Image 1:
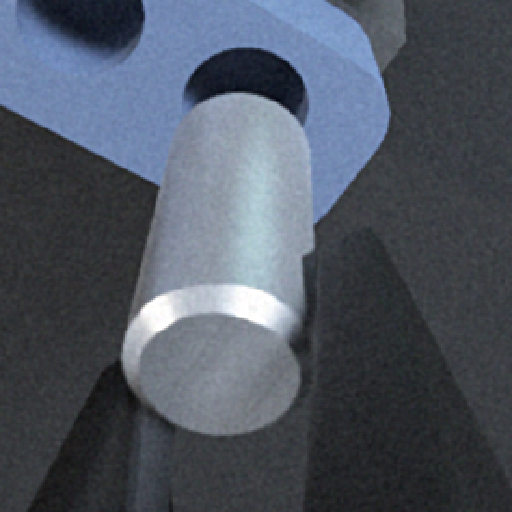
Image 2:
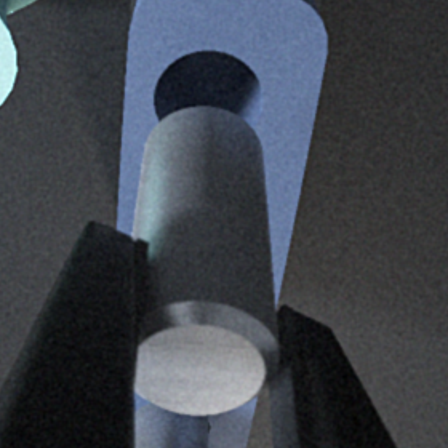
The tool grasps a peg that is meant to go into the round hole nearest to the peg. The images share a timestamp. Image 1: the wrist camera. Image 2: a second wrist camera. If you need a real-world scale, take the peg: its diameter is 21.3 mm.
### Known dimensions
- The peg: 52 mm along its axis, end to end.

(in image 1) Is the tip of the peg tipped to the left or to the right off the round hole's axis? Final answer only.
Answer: Right
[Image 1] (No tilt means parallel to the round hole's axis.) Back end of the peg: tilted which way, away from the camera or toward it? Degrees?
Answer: Toward the camera, 1.9°
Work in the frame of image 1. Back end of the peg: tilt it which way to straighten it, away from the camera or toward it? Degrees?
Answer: Away from the camera, 1.9°
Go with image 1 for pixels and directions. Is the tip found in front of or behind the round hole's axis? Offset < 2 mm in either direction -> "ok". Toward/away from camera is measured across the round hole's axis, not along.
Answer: ok
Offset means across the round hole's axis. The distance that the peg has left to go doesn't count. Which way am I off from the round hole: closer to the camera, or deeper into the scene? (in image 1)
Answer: Closer to the camera.
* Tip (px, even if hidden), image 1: [240, 151]
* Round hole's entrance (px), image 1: [245, 105]
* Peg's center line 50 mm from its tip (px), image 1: [220, 361]
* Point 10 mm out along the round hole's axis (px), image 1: [245, 132]
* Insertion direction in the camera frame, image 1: [0.00, -0.58, 0.82]
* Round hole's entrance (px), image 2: [208, 101]
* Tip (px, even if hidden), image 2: [203, 152]
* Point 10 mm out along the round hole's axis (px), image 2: [208, 123]
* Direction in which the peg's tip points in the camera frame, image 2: [0.01, -0.62, 0.78]
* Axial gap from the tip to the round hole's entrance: 18.8 mm
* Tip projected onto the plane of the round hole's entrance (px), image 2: [204, 107]
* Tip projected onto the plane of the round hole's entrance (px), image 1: [240, 98]
